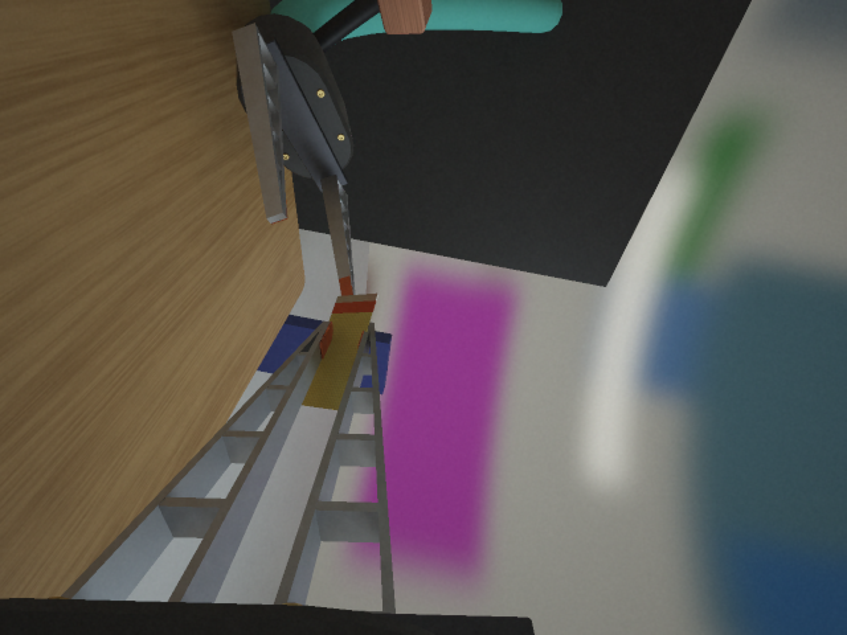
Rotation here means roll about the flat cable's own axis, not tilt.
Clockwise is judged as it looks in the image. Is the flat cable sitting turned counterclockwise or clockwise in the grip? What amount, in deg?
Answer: Counterclockwise, 29 degrees
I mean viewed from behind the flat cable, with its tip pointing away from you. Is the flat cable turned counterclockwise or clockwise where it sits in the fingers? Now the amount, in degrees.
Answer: Counterclockwise, 29 degrees
